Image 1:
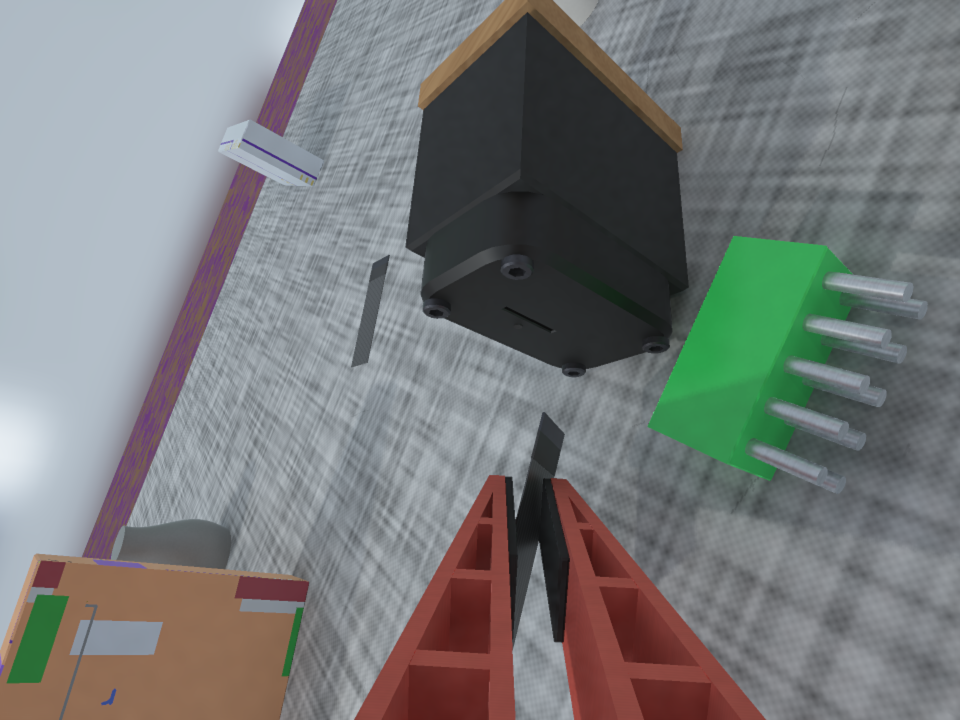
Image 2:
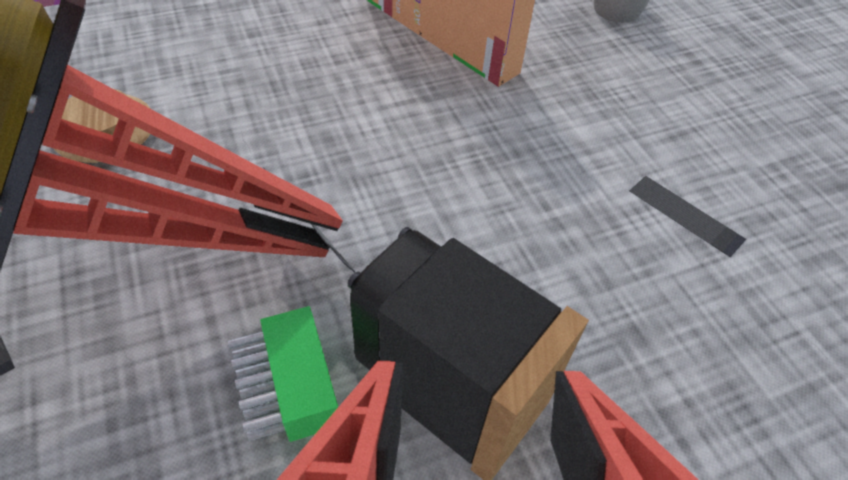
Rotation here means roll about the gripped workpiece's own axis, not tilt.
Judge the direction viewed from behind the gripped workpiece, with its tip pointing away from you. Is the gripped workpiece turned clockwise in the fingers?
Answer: No
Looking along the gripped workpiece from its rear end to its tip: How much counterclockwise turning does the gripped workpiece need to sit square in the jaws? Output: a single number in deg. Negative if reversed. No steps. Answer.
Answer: -24.4
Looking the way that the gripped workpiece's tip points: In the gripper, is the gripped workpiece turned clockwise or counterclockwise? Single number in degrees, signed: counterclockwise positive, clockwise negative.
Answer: 24.4
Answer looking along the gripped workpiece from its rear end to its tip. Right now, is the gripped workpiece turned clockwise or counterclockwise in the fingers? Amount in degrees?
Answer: Counterclockwise, 24.4 deg
